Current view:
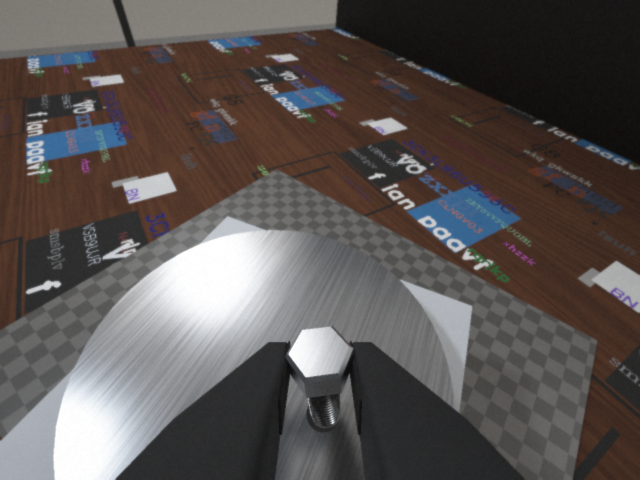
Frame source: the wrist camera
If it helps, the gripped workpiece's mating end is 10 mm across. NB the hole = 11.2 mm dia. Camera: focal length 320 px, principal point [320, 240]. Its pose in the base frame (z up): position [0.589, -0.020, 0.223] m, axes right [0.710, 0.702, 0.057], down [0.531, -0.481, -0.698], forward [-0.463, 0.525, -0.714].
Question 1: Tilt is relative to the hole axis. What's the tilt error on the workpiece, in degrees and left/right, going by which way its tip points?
8° right
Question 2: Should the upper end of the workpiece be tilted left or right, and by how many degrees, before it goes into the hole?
Right, 8 degrees
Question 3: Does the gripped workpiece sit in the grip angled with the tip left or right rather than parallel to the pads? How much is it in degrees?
3° right
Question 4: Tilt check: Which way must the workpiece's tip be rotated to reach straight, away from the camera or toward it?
The tip must be rotated 5° away from the camera.
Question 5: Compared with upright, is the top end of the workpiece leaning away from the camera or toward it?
away
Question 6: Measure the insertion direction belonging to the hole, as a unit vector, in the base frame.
[0.00, 0.00, -1.00]
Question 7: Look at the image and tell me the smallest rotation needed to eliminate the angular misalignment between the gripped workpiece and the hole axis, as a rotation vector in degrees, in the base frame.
[0, 10, 0]
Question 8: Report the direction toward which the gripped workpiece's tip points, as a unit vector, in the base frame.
[0.17, -0.01, -0.99]
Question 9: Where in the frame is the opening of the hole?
[322, 413]
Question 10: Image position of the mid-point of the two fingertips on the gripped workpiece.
[320, 355]
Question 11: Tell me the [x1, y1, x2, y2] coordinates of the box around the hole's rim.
[306, 396, 339, 432]
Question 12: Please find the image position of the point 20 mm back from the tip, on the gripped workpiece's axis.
[322, 382]
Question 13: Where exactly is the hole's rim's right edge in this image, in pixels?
[338, 418]
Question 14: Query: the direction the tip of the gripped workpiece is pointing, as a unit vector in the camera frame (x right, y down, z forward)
[0.06, 0.78, 0.62]
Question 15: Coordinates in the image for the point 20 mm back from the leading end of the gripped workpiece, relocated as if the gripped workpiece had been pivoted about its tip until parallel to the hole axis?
[330, 390]
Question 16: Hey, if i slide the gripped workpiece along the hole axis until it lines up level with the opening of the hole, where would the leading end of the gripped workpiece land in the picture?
[325, 415]
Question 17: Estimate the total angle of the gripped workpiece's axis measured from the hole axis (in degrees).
10
